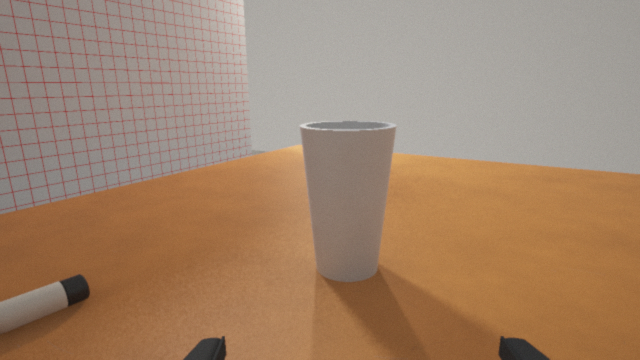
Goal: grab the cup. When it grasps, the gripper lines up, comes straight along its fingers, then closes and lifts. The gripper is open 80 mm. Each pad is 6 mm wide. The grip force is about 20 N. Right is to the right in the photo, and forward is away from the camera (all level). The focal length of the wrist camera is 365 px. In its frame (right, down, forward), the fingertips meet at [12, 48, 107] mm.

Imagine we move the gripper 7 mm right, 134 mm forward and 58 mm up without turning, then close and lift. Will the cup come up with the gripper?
No.

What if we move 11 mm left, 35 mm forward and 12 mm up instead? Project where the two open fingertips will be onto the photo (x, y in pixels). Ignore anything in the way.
[216, 254] and [428, 254]

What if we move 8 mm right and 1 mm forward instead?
[253, 343] and [525, 343]

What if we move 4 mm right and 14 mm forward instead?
[249, 316] and [492, 316]
